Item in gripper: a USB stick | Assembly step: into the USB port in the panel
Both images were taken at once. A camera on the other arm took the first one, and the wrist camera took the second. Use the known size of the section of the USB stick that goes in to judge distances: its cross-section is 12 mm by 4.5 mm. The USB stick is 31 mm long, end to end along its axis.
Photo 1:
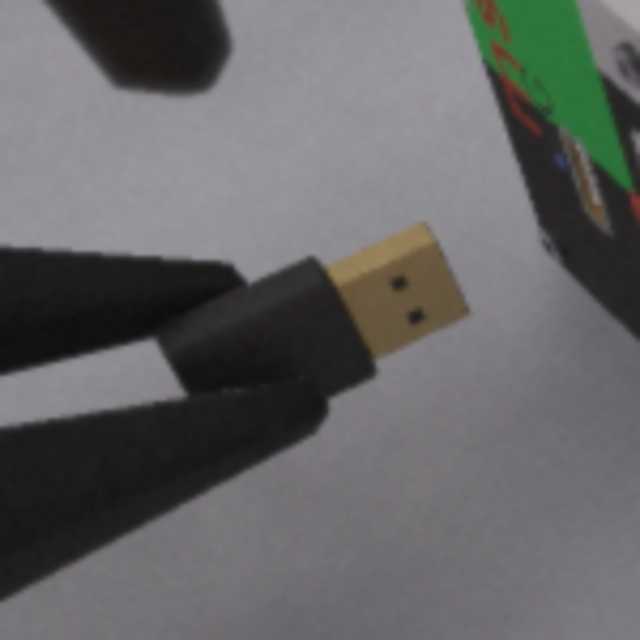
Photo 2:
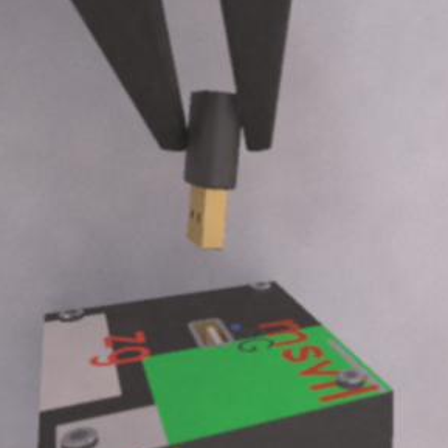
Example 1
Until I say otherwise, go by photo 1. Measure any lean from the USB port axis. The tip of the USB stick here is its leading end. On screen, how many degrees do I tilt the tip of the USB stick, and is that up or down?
2.4°, up

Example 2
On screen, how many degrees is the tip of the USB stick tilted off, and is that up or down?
2.4°, down

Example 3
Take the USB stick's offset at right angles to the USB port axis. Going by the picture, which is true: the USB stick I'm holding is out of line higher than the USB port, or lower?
lower

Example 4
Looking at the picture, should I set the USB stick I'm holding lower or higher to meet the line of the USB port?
higher

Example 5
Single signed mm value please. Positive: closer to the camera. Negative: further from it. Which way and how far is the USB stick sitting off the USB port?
-1.3

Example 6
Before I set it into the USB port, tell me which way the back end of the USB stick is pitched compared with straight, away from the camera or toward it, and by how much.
Away from the camera by 8.0°

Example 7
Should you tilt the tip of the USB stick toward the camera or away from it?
away

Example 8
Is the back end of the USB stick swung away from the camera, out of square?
Yes
